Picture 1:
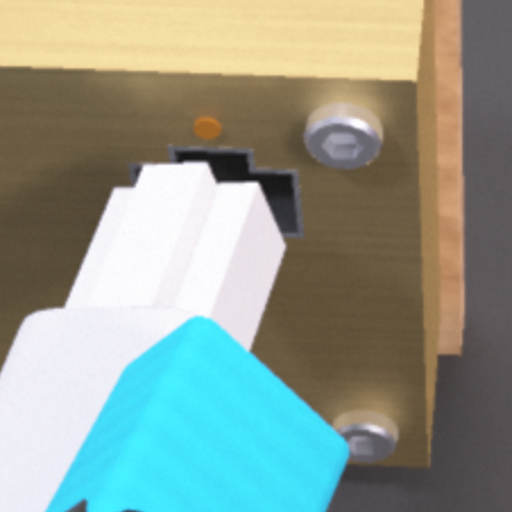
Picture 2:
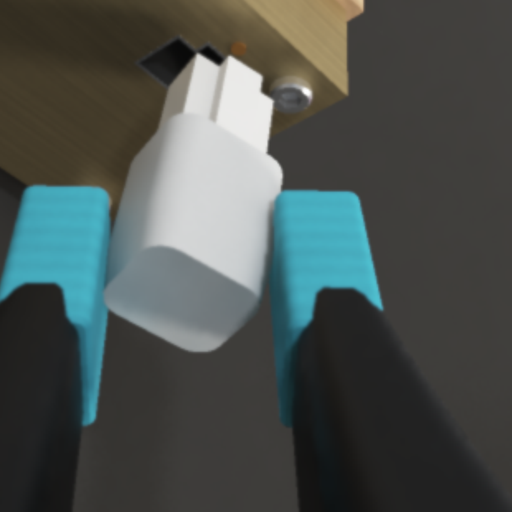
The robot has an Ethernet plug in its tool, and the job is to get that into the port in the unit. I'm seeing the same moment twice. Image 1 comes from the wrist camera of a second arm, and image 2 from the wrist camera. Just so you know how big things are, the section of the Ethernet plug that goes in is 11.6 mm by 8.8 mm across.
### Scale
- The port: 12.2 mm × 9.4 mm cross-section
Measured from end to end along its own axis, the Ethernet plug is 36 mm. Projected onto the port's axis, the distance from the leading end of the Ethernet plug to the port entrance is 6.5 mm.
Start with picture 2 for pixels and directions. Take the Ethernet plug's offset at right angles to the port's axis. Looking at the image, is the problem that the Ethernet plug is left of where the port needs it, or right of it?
It's right of it.
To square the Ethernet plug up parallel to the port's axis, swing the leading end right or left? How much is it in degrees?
4° left
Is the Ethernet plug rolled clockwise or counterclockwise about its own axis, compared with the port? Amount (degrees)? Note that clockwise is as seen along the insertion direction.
15° counterclockwise
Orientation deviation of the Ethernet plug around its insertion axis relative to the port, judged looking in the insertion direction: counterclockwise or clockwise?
counterclockwise
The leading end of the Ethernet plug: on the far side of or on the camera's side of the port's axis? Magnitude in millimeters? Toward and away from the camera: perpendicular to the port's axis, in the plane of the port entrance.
4 mm to the camera's side
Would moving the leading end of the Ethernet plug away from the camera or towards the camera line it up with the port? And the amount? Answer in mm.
4 mm away
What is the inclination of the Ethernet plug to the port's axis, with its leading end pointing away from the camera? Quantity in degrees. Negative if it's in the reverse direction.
+8
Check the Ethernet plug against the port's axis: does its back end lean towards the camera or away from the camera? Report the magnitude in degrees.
8° towards
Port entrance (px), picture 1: [217, 200]
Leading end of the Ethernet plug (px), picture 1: [201, 215]
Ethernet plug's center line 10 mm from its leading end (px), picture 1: [162, 315]
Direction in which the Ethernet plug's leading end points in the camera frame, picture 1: [0.22, -0.74, 0.64]
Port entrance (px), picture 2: [190, 77]
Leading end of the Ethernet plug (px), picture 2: [221, 92]
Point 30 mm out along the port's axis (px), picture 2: [169, 259]
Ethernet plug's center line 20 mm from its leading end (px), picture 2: [200, 198]
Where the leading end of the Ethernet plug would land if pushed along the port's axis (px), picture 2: [224, 57]
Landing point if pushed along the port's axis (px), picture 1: [211, 148]
